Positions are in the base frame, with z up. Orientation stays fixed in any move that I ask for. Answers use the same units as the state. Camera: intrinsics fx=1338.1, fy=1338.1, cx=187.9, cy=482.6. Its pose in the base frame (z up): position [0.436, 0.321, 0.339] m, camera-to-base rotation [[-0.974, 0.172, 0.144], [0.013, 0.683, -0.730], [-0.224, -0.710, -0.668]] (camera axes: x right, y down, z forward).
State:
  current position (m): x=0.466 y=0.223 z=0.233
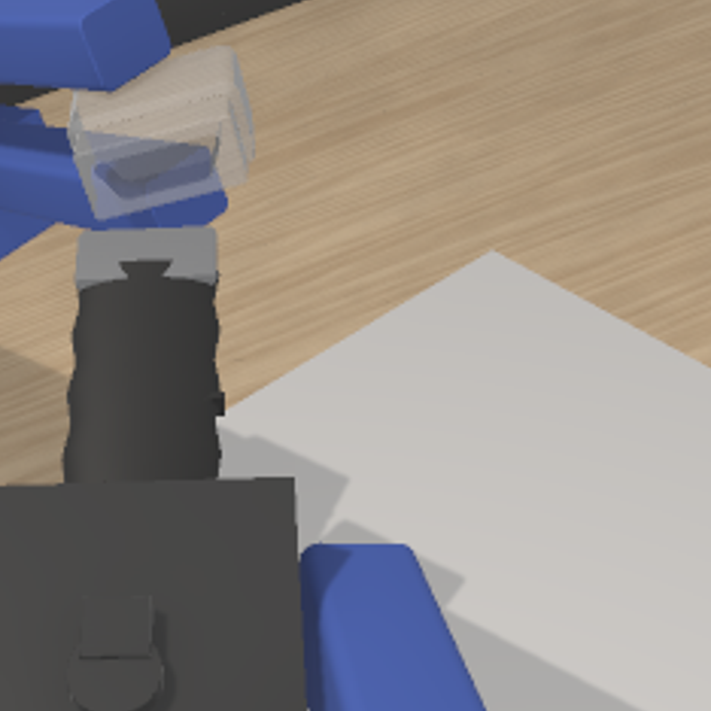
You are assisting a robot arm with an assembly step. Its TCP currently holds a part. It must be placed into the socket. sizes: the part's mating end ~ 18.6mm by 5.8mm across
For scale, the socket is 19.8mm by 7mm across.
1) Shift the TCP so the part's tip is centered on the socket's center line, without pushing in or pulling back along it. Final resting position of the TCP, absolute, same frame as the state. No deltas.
x=0.465 y=0.223 z=0.230
